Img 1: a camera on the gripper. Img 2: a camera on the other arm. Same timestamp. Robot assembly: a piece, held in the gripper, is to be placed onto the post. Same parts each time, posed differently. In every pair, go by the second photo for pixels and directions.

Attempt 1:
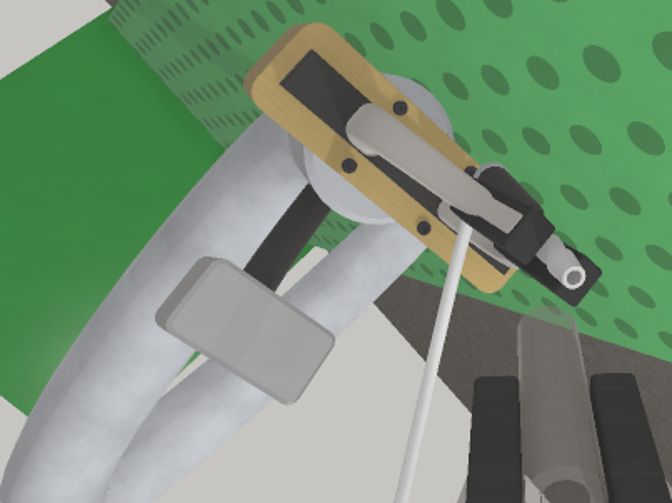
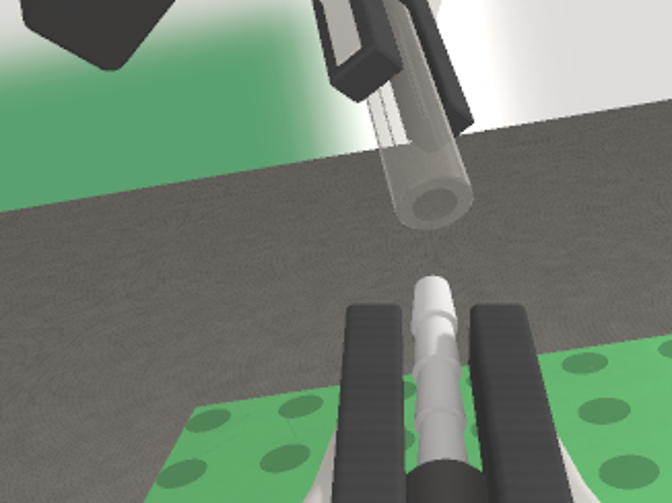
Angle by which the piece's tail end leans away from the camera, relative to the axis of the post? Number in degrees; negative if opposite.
-13
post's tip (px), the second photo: (432, 288)

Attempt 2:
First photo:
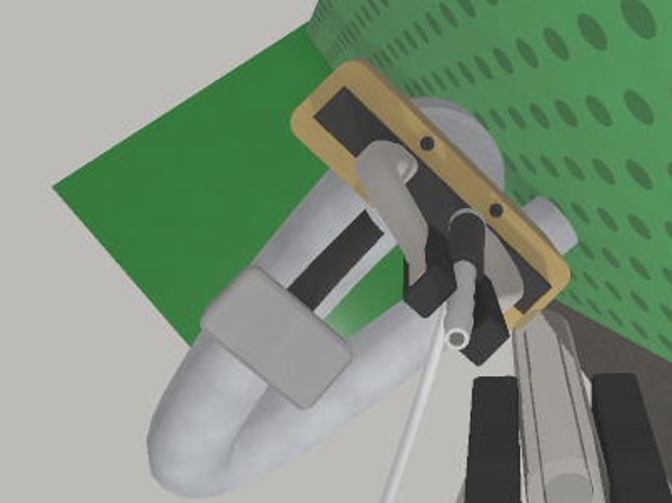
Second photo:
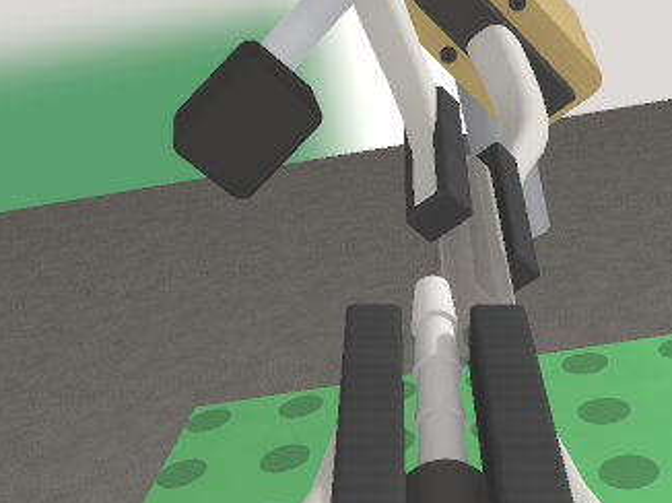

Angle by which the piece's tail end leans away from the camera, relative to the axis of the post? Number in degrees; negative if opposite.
2
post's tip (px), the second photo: (432, 288)

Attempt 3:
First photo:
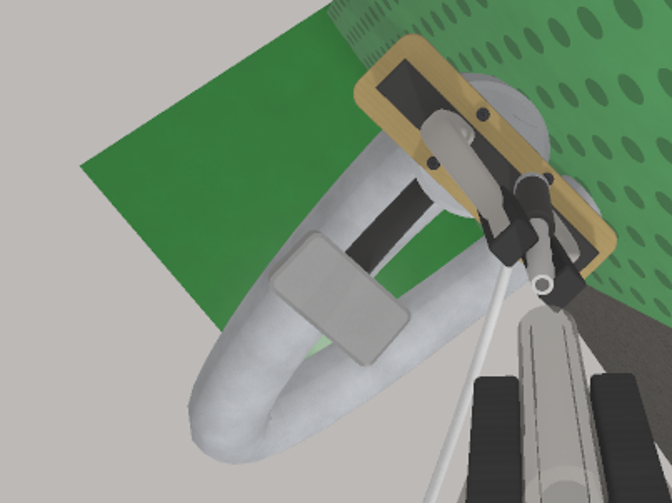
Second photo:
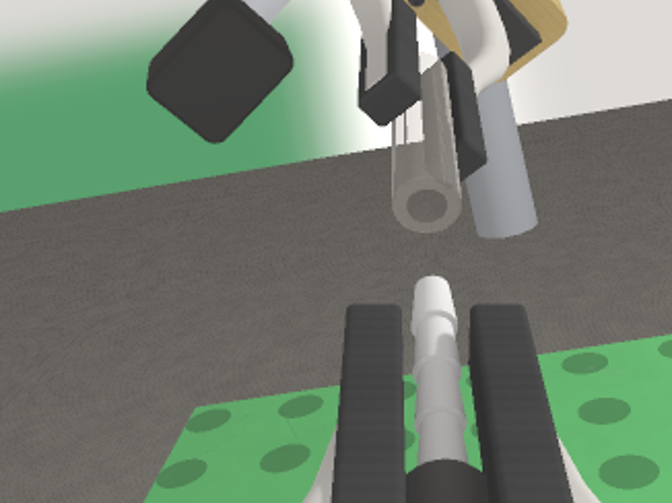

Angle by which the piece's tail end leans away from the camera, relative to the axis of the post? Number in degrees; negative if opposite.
0
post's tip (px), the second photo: (432, 288)

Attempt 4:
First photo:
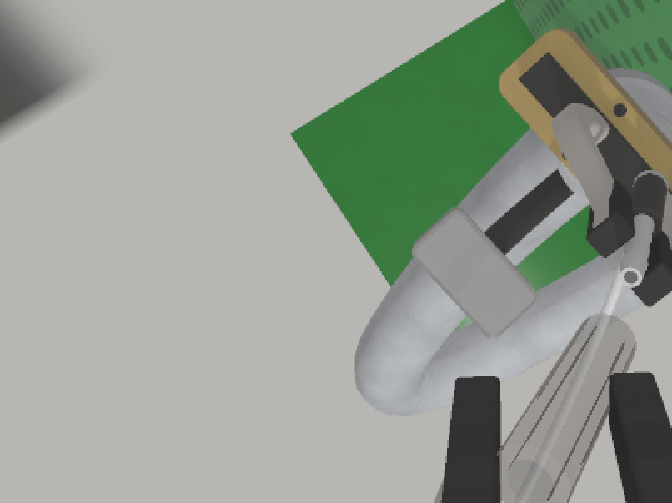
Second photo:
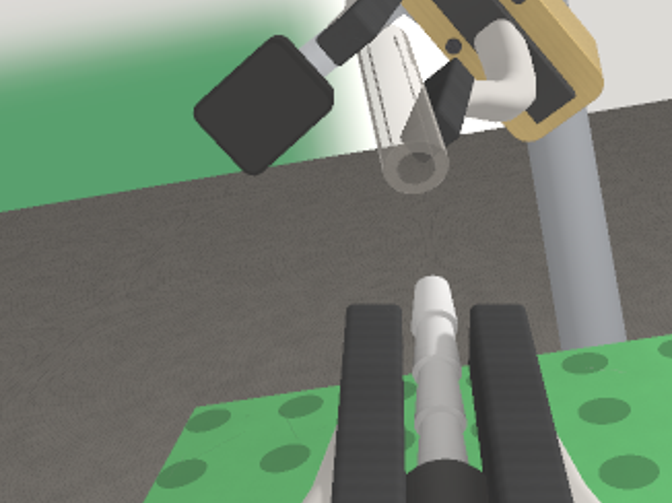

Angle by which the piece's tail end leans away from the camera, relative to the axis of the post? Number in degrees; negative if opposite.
-2
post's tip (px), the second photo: (432, 288)

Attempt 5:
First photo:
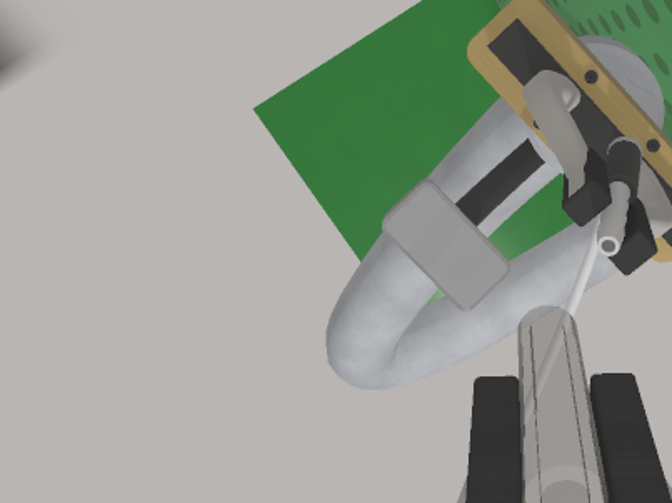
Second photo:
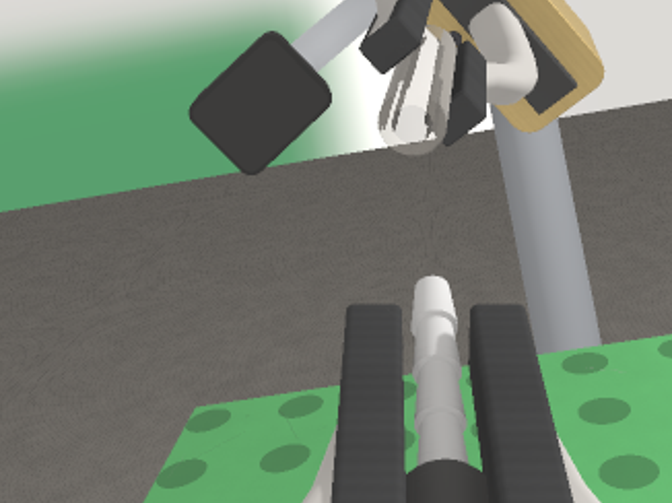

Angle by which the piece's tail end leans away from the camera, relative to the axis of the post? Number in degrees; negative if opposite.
11
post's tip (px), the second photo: (432, 288)

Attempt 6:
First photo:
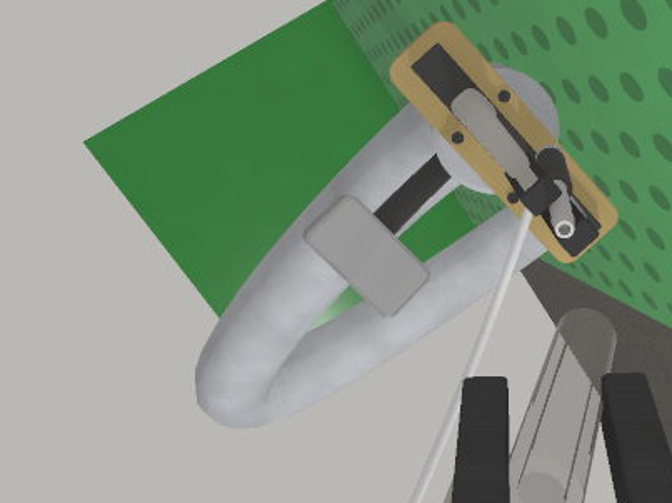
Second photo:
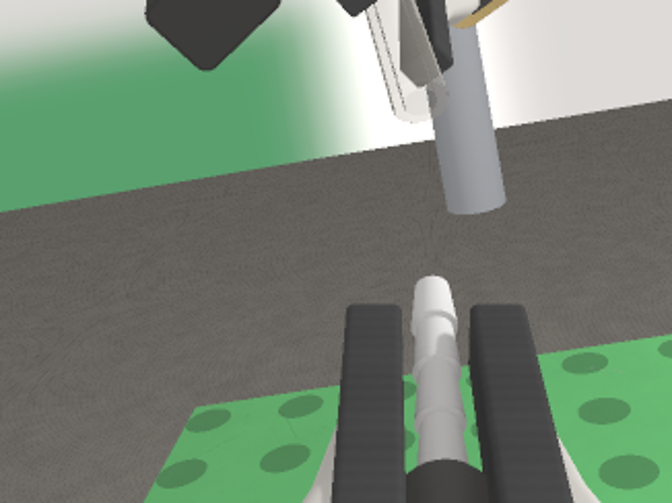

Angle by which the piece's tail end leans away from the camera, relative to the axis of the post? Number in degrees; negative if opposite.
-11
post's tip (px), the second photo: (432, 288)
